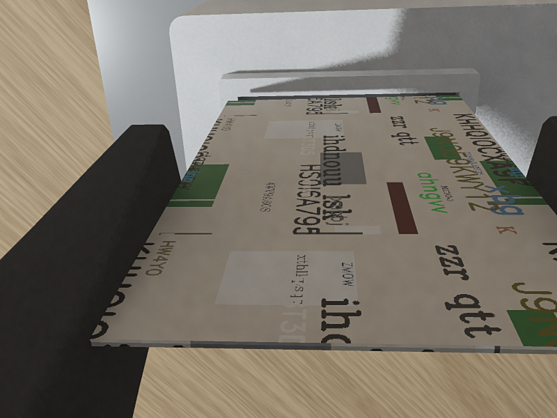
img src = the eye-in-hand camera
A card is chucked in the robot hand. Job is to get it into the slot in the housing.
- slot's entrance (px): (346, 97)
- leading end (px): (341, 99)
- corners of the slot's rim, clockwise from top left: (241, 96), (454, 92), (454, 97), (242, 101)
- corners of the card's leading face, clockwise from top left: (233, 100), (452, 95), (452, 98), (234, 104)
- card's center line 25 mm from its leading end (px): (344, 134)
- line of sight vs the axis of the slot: 16 deg
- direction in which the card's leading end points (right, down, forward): [0.08, -0.45, 0.89]
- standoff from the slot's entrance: 6.4 mm
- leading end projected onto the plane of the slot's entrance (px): (340, 92)
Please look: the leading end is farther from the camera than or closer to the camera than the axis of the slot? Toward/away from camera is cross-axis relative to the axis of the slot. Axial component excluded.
closer
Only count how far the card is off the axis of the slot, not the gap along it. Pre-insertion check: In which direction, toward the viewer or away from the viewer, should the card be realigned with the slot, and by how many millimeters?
Away from the viewer, 1.3 mm
